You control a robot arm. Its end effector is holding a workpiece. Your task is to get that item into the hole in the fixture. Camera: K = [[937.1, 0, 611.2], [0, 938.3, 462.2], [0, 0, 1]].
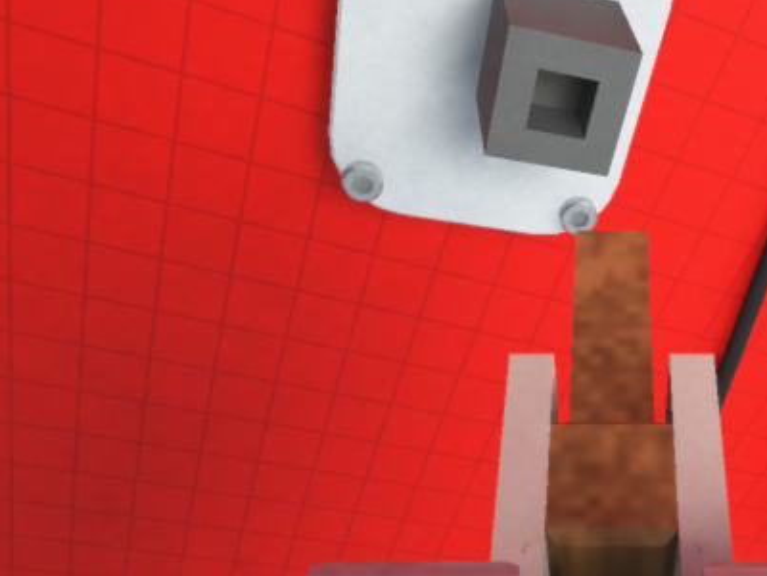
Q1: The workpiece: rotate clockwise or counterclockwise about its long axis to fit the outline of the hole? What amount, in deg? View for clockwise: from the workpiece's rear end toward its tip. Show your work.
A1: Across its tip, its midline runs from (577, 255) to (646, 255)
Matched to the hole, that would run from (578, 248) to (644, 263)
So it's rolled about 16° counterclockwise
Answer: 16 deg clockwise

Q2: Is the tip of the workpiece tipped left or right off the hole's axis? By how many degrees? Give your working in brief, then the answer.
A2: Tip at (611, 255)
30 mm back along its center line: (611, 486)
If it were straight, that would be at (671, 457)
The difference has a component of 66.3 px left
At about 11.94 px/mm, that's 66.3 / 11.94 = 5.6 mm
Its rear end leans asin(5.6 / 30) = 11° that way, so its tip points right
Answer: 11 deg right

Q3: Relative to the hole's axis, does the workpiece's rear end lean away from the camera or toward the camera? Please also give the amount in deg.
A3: 4 deg away

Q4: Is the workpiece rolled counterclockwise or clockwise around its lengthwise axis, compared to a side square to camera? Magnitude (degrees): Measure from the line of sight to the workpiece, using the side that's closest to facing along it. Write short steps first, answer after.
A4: Across its tip, its midline runs from (577, 255) to (646, 255)
Square to the camera, that would run from (577, 255) to (646, 255)
So it's rolled about 0°
Answer: 0 deg
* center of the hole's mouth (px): (562, 105)
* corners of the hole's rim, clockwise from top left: (538, 69), (599, 81), (584, 140), (525, 129)
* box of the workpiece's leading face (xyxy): [576, 227, 647, 282]
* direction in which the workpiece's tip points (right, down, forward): [0.00, -0.79, 0.62]
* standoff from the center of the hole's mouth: 37.1 mm
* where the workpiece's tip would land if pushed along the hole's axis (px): (565, 100)
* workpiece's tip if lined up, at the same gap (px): (607, 262)
